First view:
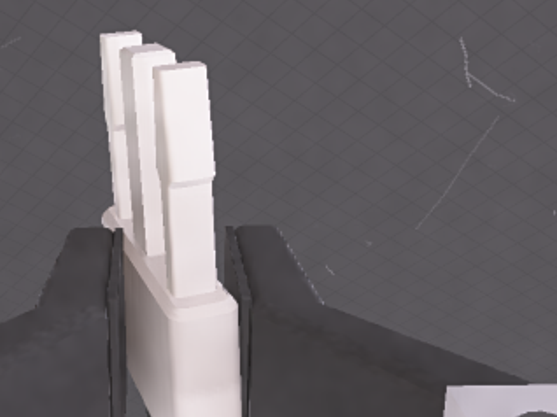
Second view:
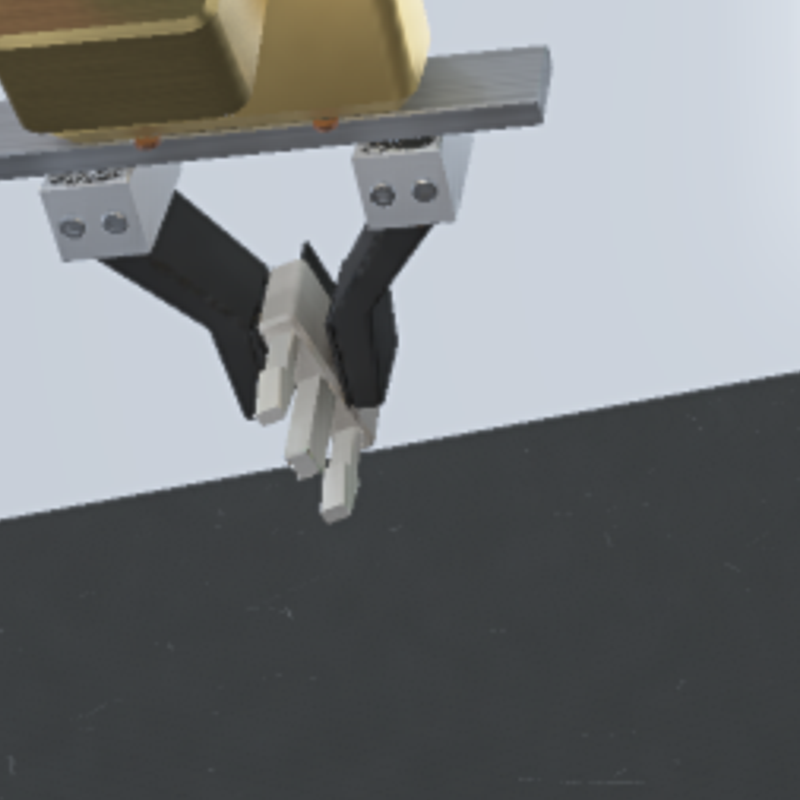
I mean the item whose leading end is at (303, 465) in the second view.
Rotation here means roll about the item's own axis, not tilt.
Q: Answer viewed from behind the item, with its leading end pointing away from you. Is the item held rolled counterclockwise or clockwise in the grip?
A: Clockwise

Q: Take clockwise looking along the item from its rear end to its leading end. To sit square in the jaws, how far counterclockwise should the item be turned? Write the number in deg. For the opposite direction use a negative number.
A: 16

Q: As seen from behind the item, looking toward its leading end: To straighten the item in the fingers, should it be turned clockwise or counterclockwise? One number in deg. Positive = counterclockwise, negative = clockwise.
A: 16

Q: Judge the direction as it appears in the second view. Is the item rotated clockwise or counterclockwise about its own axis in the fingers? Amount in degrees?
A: 16° counterclockwise
